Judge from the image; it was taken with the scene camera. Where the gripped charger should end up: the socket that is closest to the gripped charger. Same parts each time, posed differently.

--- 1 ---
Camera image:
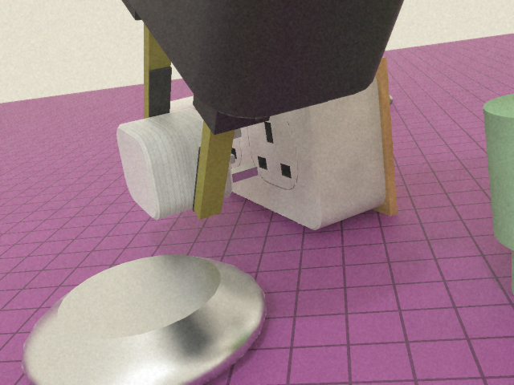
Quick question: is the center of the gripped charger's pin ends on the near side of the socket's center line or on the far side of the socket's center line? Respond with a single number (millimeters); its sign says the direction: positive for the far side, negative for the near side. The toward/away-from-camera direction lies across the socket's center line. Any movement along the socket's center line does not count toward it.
-5
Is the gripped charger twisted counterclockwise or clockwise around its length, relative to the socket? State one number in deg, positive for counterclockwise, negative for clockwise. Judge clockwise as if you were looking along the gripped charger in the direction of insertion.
-5
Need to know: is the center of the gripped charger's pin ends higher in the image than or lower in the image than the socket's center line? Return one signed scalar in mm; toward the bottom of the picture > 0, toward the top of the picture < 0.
-6
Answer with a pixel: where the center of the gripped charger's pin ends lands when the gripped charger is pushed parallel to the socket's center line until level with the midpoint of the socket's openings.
[272, 134]
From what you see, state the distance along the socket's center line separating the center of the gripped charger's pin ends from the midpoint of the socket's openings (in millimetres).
17

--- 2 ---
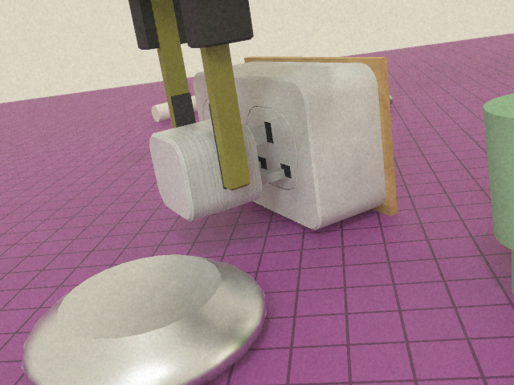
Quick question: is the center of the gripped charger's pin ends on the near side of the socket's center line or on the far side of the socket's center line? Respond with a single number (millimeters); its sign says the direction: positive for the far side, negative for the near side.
0
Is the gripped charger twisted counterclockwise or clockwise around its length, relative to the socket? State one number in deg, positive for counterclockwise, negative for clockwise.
0
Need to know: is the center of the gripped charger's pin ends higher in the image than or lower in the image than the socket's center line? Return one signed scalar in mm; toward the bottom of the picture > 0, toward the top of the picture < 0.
0
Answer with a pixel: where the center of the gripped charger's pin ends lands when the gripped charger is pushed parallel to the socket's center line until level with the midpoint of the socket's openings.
[270, 147]
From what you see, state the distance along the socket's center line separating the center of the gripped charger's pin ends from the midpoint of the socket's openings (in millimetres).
2

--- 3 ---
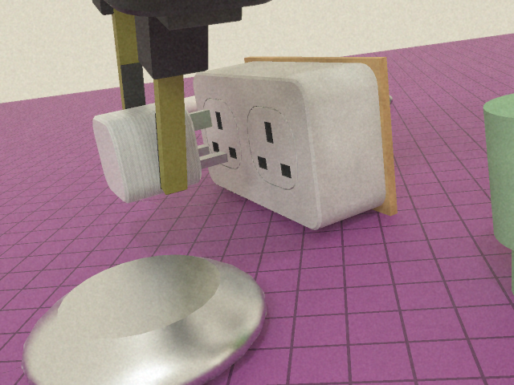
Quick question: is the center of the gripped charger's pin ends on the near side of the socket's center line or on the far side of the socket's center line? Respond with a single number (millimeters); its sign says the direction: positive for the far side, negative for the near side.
10
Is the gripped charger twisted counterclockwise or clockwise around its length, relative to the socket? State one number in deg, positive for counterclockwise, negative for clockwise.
0
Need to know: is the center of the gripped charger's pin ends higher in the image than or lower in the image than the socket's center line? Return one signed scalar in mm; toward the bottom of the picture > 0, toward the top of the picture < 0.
-14
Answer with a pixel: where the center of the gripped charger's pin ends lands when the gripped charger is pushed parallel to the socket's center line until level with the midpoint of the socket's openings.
[254, 122]
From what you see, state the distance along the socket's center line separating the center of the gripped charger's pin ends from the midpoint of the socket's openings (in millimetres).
23
